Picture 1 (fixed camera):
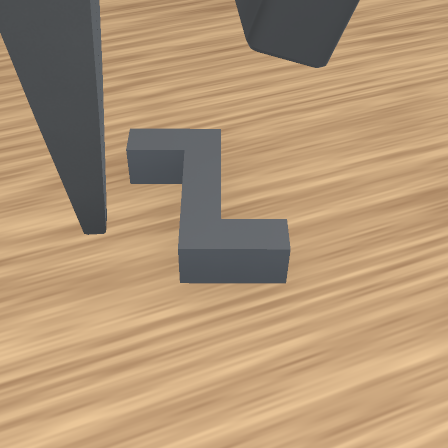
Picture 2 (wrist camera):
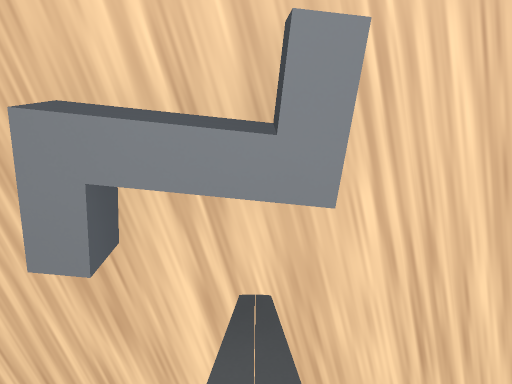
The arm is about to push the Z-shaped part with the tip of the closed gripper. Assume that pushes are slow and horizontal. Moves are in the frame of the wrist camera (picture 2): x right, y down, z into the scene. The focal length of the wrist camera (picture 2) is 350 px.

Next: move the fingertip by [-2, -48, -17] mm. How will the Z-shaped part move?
It slides, and turns counterclockwise by about 25° (seen from above).

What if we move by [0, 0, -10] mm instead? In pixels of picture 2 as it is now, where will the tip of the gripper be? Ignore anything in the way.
[255, 316]

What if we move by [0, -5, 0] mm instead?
[255, 288]

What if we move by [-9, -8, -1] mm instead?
[222, 275]
